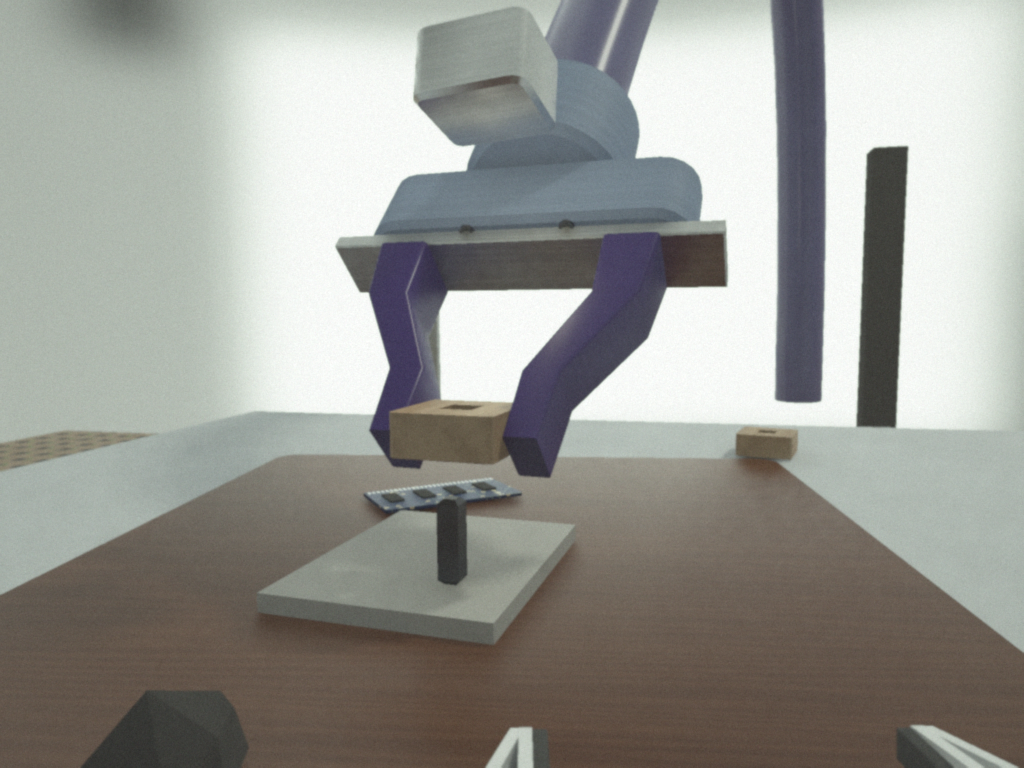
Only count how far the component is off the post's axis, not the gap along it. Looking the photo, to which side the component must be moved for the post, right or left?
Left
